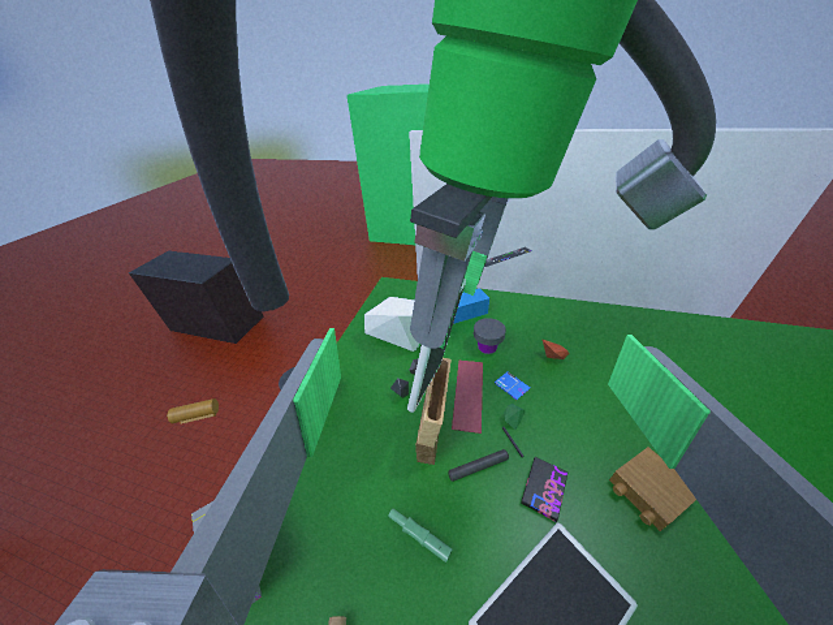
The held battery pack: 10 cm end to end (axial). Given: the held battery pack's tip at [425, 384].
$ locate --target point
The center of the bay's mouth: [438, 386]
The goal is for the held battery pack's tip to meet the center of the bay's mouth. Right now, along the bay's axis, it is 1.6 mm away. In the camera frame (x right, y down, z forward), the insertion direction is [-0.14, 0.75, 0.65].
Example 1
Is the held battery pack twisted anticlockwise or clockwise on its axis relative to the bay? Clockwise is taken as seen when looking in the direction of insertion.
clockwise

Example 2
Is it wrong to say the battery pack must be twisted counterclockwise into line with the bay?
No

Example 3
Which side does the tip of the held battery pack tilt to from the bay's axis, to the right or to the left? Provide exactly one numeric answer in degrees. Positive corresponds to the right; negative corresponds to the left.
0

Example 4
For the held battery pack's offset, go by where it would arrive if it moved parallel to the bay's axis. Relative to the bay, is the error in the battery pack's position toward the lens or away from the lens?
Toward the lens

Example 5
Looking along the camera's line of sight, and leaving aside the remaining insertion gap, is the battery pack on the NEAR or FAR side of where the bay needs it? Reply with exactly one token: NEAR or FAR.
NEAR

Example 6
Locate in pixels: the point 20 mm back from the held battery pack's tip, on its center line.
[429, 370]

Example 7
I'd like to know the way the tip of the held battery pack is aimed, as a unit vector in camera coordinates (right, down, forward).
[-0.14, 0.74, 0.66]

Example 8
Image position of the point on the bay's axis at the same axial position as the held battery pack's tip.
[438, 385]

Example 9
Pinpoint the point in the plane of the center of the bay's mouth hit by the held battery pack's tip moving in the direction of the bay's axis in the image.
[425, 386]
